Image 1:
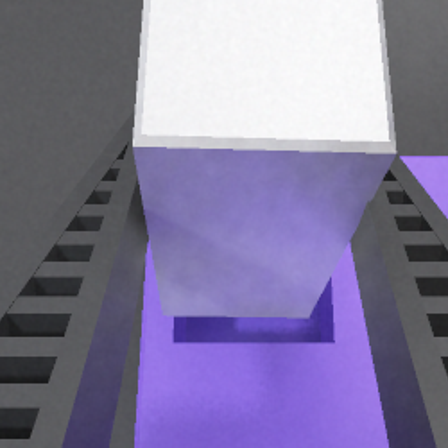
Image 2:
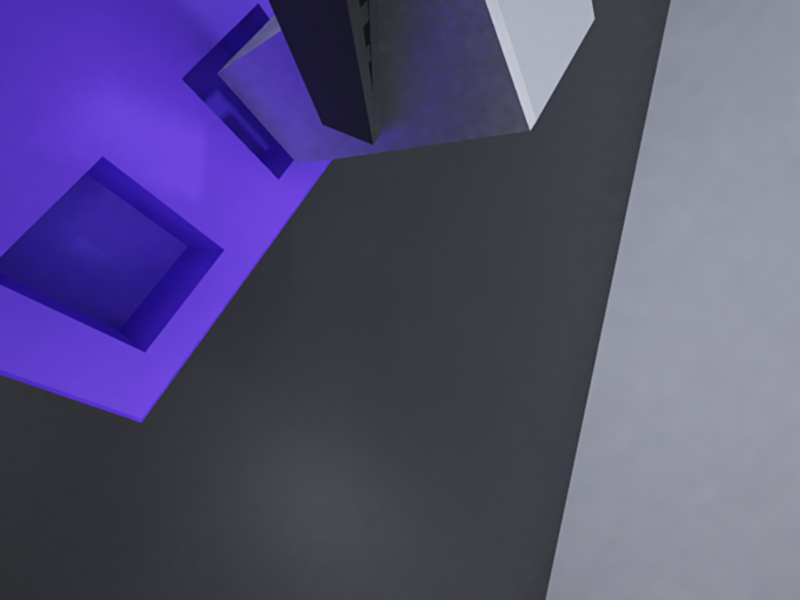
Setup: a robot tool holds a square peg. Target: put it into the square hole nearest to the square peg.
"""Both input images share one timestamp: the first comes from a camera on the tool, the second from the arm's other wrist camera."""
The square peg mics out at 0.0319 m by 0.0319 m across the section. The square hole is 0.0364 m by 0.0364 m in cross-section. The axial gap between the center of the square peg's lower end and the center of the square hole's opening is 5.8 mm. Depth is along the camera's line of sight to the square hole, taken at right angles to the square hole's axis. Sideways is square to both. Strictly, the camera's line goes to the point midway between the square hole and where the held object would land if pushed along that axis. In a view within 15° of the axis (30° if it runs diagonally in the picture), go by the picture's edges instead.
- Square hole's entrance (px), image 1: [253, 265]
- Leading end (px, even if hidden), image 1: [236, 249]
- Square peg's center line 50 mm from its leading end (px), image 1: [249, 152]
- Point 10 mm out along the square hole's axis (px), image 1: [253, 251]
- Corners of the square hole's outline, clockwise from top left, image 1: [179, 194], [327, 194], [334, 343], [172, 343]
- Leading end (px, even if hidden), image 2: [290, 89]
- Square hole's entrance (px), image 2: [269, 95]
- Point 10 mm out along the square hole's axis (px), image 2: [285, 88]
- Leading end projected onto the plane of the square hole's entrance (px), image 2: [280, 93]
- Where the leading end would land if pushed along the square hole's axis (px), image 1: [236, 257]
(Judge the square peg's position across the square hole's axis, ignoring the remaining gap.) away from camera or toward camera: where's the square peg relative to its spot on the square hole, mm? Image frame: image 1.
away from camera, 2 mm
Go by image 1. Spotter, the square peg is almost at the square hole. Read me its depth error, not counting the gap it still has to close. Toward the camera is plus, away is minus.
-2 mm
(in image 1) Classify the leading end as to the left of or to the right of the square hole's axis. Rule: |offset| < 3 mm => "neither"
Left
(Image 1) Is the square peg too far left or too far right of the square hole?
left
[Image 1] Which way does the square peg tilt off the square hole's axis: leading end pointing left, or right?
Left
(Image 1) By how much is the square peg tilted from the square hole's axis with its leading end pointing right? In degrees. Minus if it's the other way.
-3
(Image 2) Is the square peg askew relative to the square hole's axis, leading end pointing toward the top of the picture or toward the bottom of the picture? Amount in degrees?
Up, 1 degree
